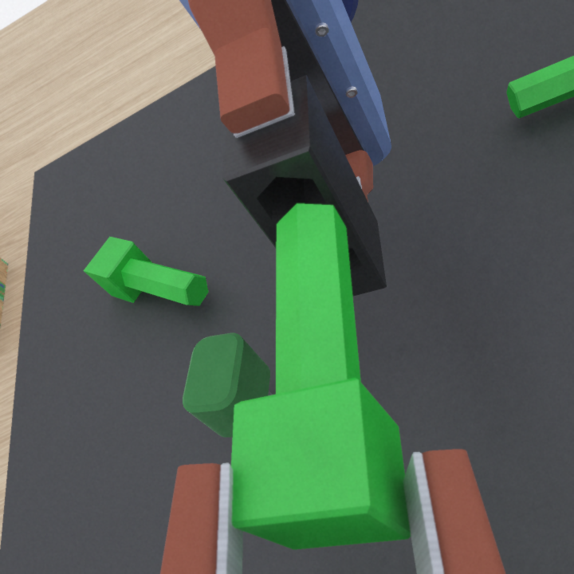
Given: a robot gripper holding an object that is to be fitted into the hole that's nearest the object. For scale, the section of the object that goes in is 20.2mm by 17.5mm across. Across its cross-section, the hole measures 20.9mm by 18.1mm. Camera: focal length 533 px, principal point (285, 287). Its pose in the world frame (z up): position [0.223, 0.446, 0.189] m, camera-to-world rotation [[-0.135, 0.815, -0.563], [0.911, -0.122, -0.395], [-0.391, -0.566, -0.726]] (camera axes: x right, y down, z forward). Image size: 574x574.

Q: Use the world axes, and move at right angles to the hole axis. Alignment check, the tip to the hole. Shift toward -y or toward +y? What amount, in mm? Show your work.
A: Move to the right ≈ -5.7 mm, along [-0.14, 0.93, -0.35]
Move away from the viewer ≈ -1.0 mm, along [0.01, -0.35, -0.94]
y: -5.7 × 0.93 + -1.0 × -0.35 = -5.0 mm
=> 5.0 mm -y
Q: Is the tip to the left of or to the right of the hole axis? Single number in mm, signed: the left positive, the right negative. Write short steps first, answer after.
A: Tip at (311, 223), hole at (291, 200)
Gap along the axis ≈ 8.6 mm
Pushed straight in, it lands at (310, 202)
Its miss has a component of 18.9 px to the right
Scale that way ≈ 3.35 px/mm
Offset = 18.9 / 3.35 = 5.6 mm
=> -5.6
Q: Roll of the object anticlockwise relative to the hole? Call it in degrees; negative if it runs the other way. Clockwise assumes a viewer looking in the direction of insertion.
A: 1
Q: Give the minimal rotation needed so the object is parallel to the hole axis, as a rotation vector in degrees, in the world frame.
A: [0, 0, 0]
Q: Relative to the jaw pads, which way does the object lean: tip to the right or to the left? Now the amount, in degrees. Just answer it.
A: 2 degrees right
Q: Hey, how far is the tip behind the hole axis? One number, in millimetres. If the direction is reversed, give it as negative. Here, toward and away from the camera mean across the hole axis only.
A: 1.0
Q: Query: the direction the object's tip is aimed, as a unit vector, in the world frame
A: [-0.99, -0.13, 0.04]
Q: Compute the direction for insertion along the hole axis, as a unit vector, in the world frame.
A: [-0.99, -0.13, 0.04]
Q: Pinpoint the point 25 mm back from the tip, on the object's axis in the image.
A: (314, 294)
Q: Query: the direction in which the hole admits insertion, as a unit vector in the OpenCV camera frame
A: [-0.01, -0.82, 0.58]
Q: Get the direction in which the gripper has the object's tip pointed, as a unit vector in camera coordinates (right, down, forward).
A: [-0.01, -0.82, 0.58]
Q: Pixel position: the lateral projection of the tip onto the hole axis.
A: (291, 221)
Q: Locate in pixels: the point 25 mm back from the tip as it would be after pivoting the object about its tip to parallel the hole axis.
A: (314, 294)
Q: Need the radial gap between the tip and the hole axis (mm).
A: 5.7
